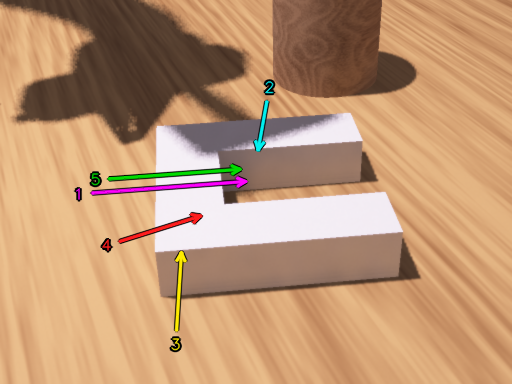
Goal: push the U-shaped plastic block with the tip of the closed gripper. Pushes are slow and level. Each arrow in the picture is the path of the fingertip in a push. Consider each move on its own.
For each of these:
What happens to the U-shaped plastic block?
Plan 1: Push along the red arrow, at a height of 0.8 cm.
It slides along with almost no turn.
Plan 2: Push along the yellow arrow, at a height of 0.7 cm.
It slides, and turns clockwise by about 15° (seen from above).
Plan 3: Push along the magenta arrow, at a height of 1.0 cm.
It slides, and turns clockwise by about 20° (seen from above).
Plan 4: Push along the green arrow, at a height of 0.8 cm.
It slides, and turns clockwise by about 25° (seen from above).
